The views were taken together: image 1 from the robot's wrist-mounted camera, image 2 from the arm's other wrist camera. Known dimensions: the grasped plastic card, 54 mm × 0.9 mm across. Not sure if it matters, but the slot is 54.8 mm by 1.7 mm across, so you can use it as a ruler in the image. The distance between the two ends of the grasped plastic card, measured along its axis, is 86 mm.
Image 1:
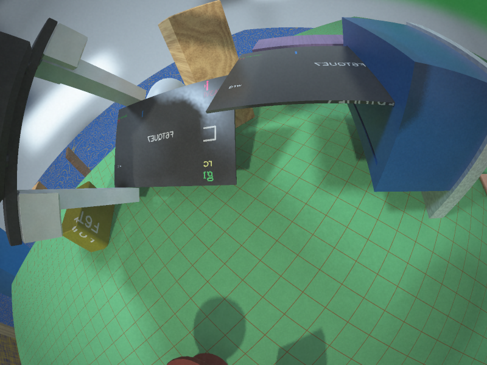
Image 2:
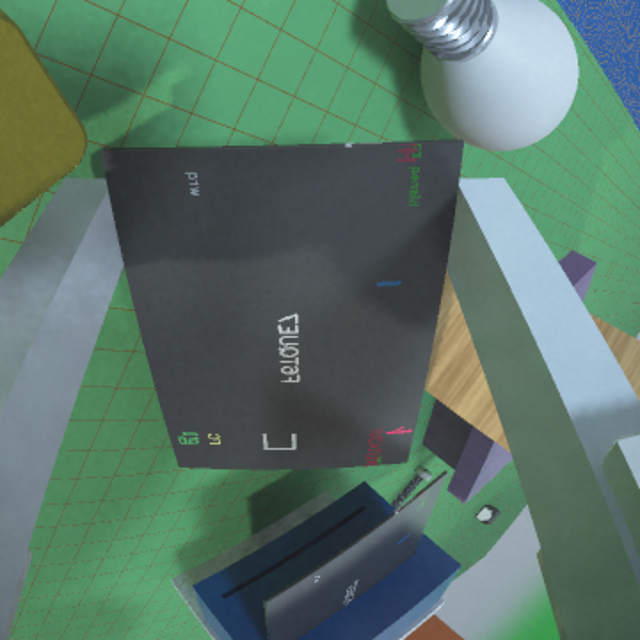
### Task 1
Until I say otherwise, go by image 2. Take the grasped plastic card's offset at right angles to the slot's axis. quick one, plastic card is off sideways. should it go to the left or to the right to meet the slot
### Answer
to the right
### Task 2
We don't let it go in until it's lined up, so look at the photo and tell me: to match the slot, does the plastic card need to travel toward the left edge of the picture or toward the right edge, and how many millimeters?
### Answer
Toward the right edge, 2.0 mm
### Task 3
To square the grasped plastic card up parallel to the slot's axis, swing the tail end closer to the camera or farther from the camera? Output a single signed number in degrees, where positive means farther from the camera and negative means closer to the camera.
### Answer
1
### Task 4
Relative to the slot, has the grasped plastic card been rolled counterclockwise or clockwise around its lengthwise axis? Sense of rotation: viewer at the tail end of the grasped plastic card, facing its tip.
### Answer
clockwise
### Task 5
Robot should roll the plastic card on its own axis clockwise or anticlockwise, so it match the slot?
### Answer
anticlockwise
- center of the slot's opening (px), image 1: [359, 116]
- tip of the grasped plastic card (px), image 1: [235, 124]
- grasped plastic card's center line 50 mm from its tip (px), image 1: [152, 138]
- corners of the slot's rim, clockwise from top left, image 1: [346, 86], [377, 161], [376, 164], [346, 89]
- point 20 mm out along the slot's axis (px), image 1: [314, 116]
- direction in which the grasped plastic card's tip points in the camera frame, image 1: [0.95, -0.03, -0.30]
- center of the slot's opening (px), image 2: [297, 552]
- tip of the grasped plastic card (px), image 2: [292, 468]
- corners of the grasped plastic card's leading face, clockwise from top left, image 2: [185, 465], [401, 460], [401, 463], [184, 468]
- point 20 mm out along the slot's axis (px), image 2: [299, 526]
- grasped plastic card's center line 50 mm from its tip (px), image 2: [287, 325]
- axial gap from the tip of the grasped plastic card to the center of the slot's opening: 55.1 mm
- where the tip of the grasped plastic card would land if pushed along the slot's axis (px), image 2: [291, 554]
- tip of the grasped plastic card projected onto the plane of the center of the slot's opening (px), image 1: [360, 120]
